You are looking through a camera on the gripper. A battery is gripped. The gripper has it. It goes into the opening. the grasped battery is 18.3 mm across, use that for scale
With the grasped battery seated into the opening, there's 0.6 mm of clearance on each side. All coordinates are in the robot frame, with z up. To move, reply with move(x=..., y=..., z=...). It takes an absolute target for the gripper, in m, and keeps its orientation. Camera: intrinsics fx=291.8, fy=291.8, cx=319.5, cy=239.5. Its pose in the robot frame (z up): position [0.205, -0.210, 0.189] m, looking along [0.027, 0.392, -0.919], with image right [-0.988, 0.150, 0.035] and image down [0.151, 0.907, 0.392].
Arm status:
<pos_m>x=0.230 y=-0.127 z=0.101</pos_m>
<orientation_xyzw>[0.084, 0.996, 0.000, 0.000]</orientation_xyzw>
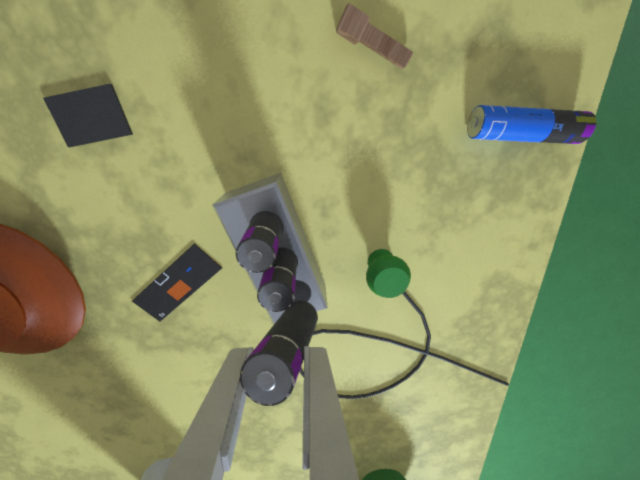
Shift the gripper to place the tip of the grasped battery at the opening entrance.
move(x=0.235, y=-0.124, z=0.073)

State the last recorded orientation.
[0.084, 0.996, 0.000, 0.000]
